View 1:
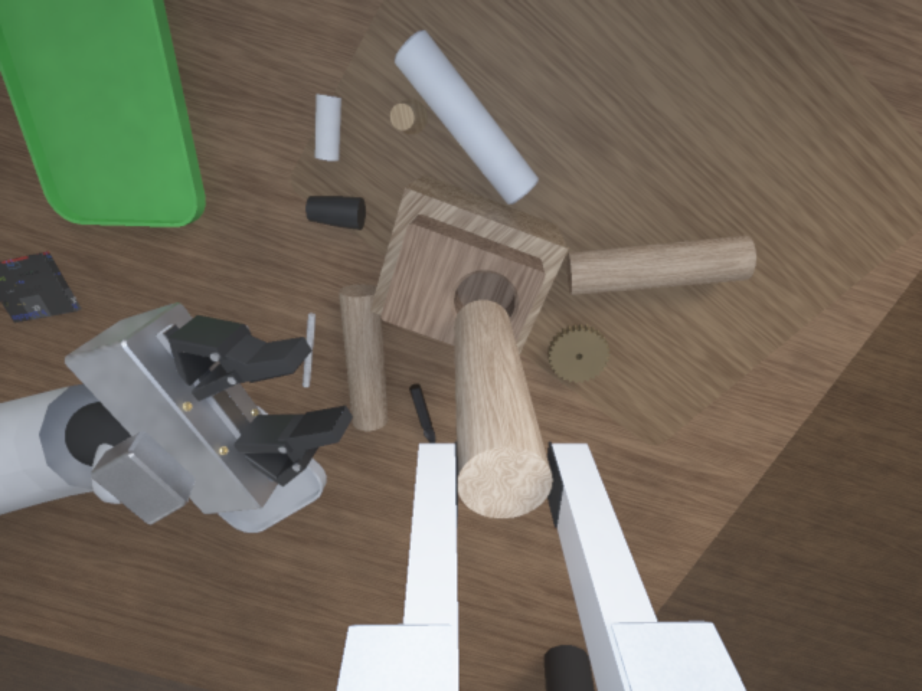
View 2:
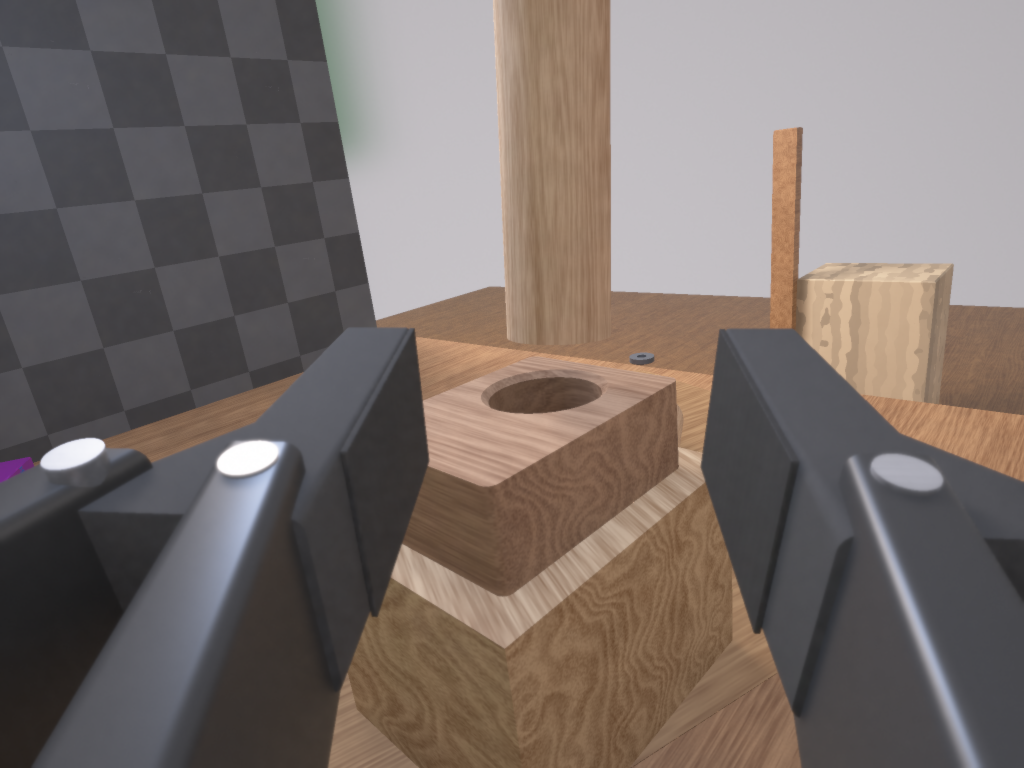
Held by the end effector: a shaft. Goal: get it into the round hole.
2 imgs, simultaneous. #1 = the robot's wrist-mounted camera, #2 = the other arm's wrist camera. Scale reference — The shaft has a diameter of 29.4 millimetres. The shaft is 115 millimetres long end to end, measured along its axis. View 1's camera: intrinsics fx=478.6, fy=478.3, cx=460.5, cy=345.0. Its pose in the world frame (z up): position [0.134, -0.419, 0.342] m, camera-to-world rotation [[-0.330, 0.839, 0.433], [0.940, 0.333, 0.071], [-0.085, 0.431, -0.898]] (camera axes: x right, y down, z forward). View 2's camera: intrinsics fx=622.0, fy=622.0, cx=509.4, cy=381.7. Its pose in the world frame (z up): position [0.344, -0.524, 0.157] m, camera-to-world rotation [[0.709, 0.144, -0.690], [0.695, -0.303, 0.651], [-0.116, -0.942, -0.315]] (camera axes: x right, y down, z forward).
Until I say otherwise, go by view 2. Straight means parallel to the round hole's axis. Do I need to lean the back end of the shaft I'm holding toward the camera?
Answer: Yes.
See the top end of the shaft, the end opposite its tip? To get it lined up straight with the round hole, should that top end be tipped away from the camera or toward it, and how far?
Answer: Toward the camera, 5 degrees.
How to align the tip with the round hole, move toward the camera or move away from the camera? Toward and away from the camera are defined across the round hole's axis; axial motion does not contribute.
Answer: away
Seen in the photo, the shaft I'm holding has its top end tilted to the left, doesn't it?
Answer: No
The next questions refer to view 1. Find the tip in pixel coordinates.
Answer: [482, 326]
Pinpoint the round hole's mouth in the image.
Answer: [484, 303]
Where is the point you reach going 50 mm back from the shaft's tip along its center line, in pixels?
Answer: [489, 375]
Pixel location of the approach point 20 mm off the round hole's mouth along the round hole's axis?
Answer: [482, 317]
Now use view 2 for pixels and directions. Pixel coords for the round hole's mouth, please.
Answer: [544, 389]
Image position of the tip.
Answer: [558, 335]
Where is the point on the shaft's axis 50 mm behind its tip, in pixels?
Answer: [554, 149]
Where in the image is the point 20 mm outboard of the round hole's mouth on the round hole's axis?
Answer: [537, 324]
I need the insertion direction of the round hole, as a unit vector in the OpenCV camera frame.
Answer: [0.12, 0.94, 0.32]
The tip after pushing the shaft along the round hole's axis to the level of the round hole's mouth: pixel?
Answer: [564, 390]
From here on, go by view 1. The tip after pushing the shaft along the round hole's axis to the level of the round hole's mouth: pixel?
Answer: [483, 314]
